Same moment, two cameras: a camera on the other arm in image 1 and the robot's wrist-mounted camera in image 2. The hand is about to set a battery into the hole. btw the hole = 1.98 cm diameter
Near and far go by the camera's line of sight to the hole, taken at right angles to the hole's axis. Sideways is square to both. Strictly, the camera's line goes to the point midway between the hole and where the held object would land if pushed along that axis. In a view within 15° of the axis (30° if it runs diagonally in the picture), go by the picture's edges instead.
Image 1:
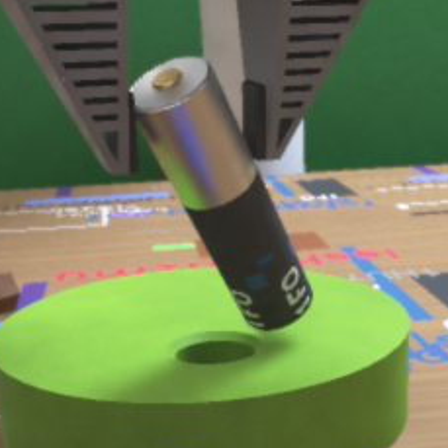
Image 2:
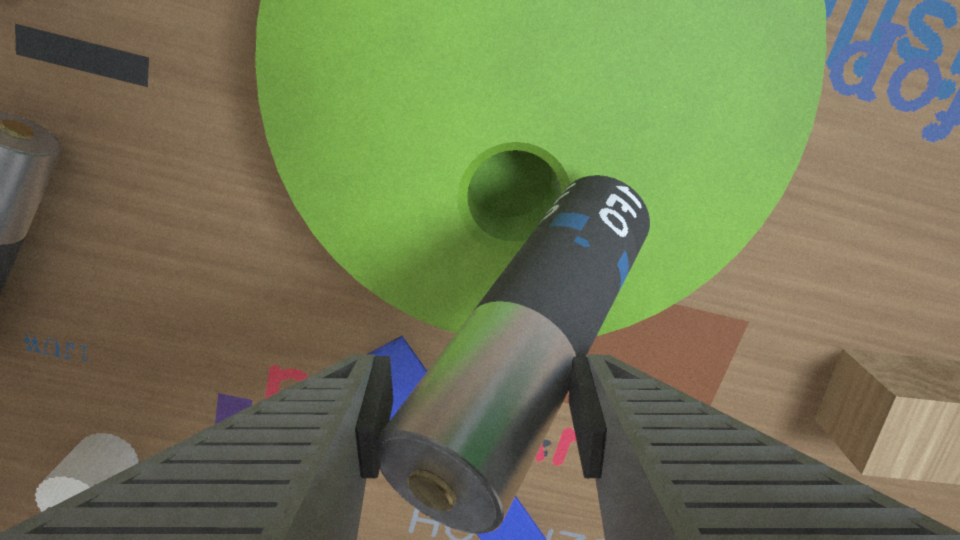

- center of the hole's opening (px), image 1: [214, 346]
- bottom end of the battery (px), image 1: [278, 303]
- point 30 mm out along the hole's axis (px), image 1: [207, 226]
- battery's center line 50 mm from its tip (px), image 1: [198, 143]
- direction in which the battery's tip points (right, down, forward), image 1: [0.33, 0.65, 0.69]
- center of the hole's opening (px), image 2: [514, 199]
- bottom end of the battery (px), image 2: [603, 216]
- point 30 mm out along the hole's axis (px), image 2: [524, 248]
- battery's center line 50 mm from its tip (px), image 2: [489, 398]
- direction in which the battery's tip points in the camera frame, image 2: [0.46, -0.57, 0.69]
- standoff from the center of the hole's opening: 8.6 mm
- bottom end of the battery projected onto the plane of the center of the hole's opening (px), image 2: [595, 204]
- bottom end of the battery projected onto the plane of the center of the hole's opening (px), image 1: [279, 336]
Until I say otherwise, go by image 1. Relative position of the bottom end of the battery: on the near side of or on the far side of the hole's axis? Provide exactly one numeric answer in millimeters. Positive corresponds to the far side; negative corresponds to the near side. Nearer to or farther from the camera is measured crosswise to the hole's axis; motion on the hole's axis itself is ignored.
5.2
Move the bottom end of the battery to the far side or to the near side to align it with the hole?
near side
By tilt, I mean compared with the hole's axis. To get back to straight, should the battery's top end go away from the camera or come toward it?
Away
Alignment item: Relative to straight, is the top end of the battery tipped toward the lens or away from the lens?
The top end is tipped 26° toward the lens.
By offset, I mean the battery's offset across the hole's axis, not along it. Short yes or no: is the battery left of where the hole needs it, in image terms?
No
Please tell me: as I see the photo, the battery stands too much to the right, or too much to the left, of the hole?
Too much to the right
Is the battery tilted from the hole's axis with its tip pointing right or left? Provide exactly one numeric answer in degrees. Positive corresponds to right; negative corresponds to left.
19
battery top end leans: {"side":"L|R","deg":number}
{"side":"L","deg":19}
